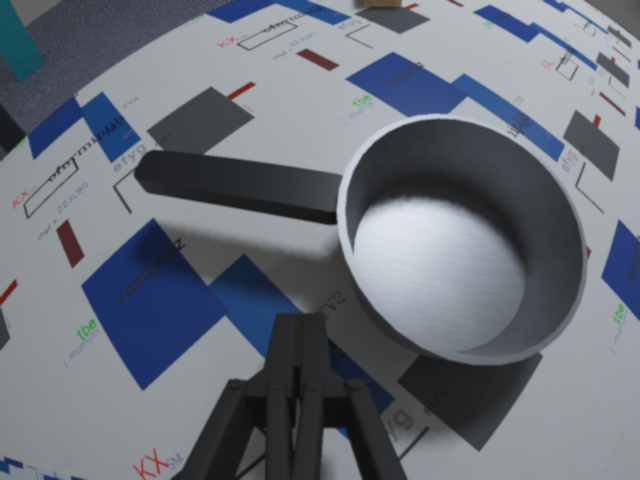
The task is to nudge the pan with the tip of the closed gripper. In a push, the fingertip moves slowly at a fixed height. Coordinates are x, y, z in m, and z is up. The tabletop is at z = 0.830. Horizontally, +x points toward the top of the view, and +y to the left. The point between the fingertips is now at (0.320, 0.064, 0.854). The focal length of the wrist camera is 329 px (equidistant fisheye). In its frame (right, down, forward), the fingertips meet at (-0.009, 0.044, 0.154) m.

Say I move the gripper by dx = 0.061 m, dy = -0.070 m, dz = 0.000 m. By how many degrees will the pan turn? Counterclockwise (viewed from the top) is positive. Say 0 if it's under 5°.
-13
